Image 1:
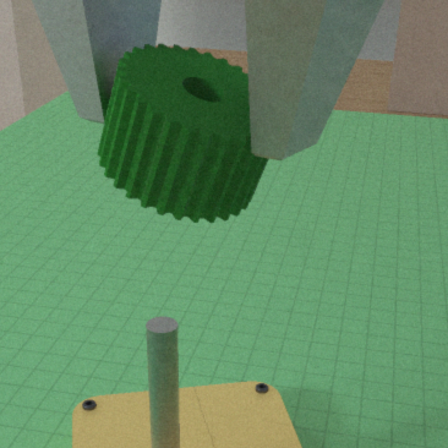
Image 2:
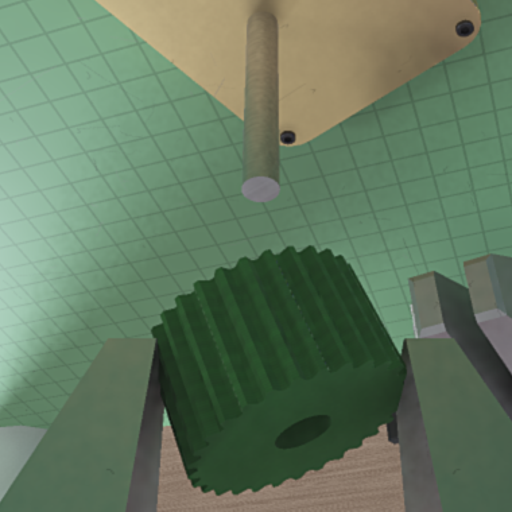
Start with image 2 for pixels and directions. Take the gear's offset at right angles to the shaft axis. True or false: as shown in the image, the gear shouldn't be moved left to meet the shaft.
True
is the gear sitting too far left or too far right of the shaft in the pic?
too far left
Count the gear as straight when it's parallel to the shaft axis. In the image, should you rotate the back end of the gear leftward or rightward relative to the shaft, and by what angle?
Leftward, 21°
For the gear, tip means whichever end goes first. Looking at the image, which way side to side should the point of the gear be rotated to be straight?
Right
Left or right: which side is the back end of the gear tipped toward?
Right
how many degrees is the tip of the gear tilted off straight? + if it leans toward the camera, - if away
+2°
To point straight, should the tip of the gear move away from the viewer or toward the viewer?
away
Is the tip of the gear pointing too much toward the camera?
Yes
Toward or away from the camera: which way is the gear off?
Toward the camera
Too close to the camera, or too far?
Too close.
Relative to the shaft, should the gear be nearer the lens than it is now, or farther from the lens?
Farther
